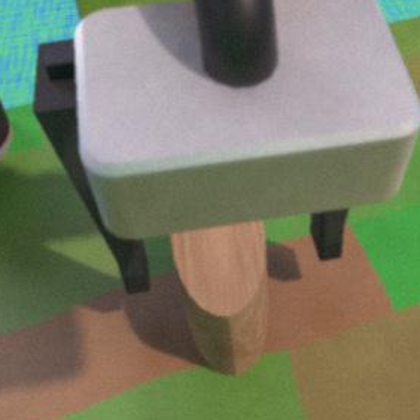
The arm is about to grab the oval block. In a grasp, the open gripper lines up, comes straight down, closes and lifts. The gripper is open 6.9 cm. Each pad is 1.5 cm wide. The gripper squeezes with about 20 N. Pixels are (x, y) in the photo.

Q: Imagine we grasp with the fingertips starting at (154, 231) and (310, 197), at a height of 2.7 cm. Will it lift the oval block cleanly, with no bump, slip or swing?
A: Yes
